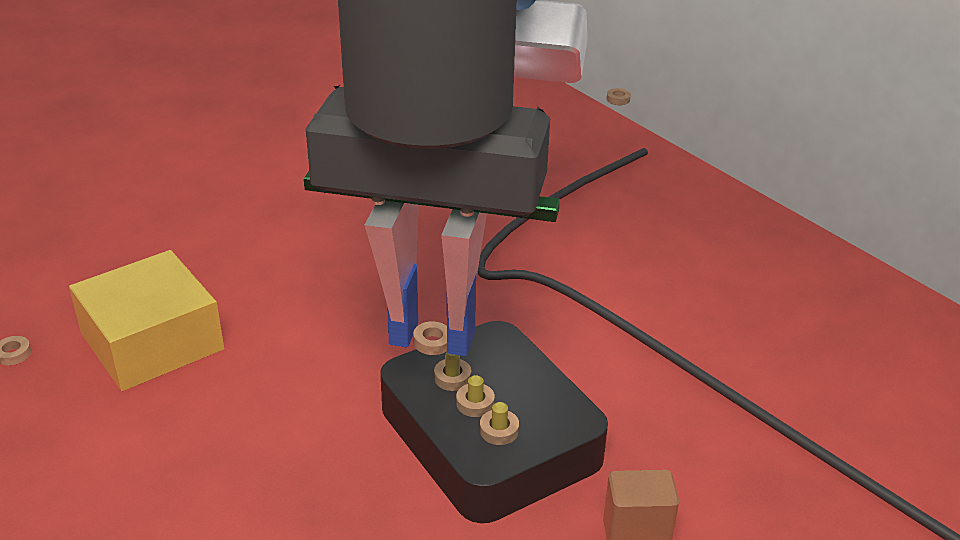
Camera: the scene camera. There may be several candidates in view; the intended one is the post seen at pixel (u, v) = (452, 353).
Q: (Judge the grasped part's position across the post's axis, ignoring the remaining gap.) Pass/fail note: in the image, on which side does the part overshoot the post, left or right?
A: Left
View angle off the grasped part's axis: 49°
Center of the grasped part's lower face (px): (432, 342)
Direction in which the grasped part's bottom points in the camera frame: [-0.07, 0.80, 0.60]
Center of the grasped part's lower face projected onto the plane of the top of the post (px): (432, 361)

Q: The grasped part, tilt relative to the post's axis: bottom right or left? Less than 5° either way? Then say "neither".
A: neither

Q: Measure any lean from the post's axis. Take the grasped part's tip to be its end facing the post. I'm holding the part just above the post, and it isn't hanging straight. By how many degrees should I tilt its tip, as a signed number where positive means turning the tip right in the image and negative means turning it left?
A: 3°

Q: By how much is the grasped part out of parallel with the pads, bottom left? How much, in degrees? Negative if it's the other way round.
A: 3

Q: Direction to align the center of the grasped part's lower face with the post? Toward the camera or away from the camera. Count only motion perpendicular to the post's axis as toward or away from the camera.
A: Away
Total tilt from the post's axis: 3°
